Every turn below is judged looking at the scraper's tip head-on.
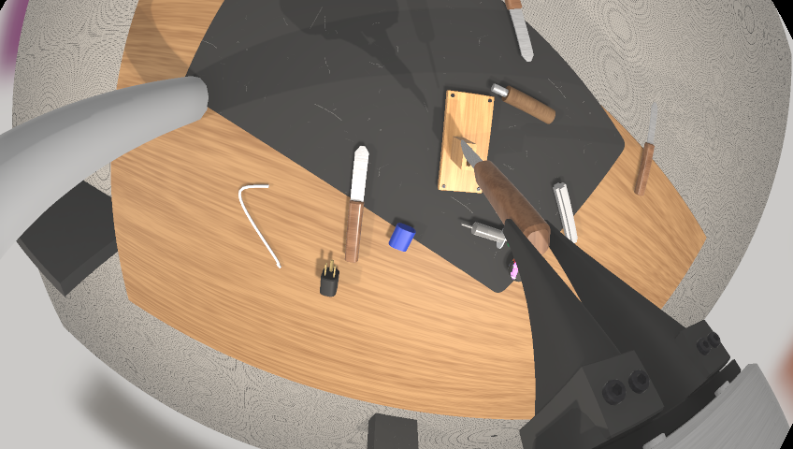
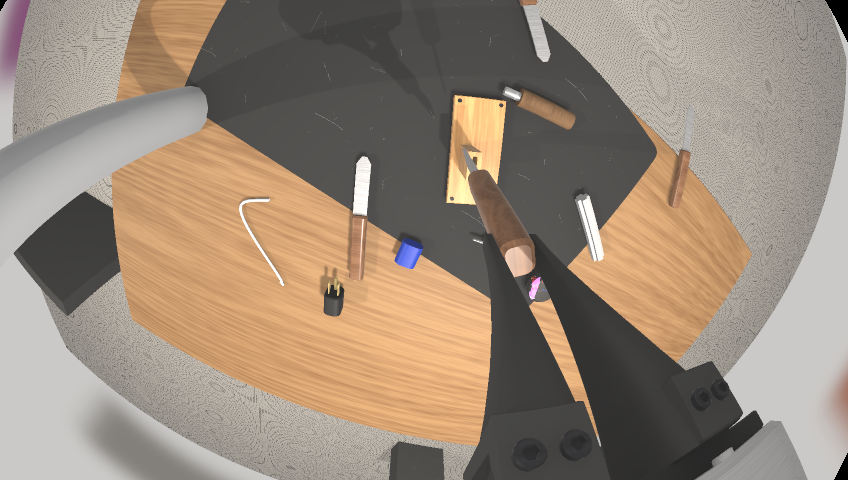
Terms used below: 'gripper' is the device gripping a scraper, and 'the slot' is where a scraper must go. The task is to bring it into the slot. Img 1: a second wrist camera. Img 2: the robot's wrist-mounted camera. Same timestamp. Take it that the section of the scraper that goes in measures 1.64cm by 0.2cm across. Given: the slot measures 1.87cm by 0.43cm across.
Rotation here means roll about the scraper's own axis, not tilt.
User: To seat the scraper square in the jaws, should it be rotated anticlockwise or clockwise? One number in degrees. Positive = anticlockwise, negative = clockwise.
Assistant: 17

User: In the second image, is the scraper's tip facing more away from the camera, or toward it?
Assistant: Away
